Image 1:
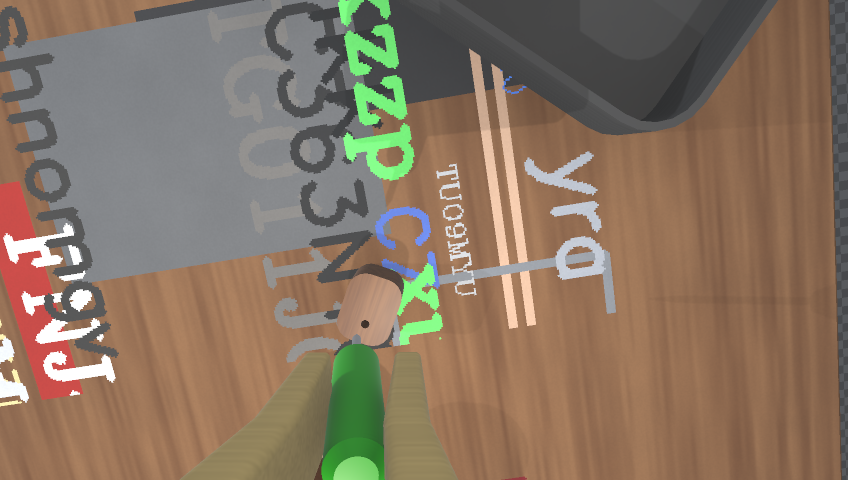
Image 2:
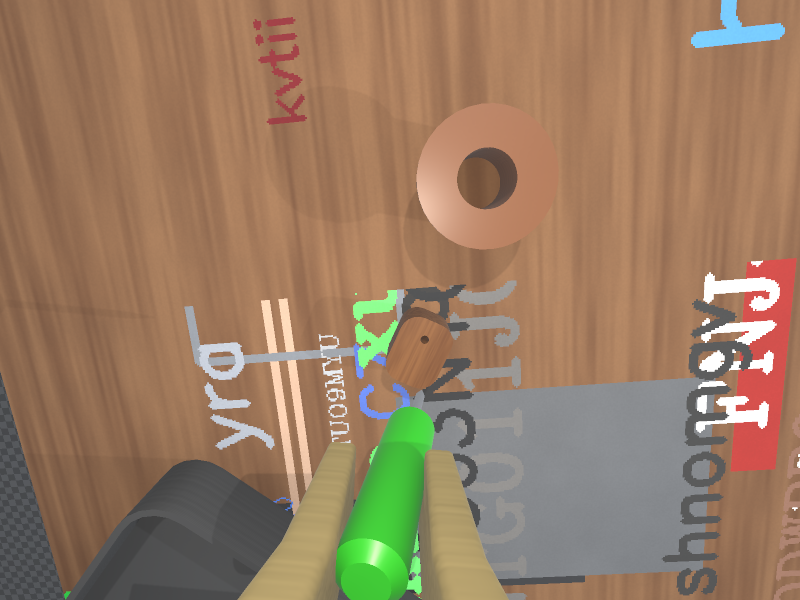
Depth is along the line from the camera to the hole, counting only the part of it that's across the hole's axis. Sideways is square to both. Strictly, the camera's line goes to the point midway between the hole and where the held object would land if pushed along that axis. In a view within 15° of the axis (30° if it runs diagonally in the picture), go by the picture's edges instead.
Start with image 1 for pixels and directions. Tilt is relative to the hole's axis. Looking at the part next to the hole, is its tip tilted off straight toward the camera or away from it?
Its tip is tilted off away from the camera.
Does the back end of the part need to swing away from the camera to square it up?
Yes
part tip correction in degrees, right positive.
8
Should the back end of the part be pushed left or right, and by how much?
Left, 8°
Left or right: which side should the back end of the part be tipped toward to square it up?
Left
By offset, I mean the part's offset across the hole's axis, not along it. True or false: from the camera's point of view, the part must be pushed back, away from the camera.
True
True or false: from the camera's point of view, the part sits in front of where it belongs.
True
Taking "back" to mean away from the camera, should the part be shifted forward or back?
back
